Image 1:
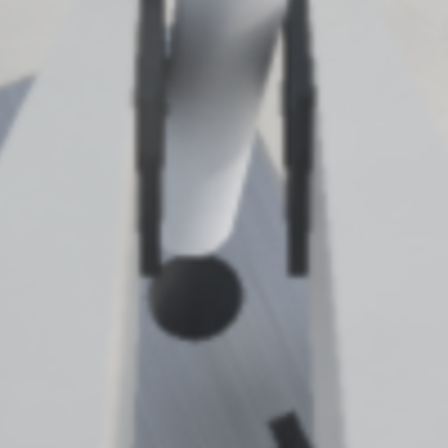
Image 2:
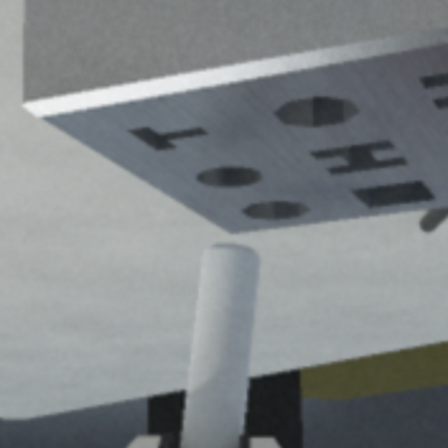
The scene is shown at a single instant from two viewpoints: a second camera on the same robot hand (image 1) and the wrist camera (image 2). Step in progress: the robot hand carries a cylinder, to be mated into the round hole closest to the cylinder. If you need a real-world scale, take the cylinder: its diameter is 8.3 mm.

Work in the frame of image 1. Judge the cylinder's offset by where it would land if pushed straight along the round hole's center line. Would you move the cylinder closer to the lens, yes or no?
Yes

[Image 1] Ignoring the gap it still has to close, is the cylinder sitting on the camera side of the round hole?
No

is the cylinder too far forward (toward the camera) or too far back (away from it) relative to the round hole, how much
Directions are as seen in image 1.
too far back, 4.2 mm

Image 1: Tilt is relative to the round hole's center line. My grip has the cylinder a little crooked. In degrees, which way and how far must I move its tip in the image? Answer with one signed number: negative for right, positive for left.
-7°
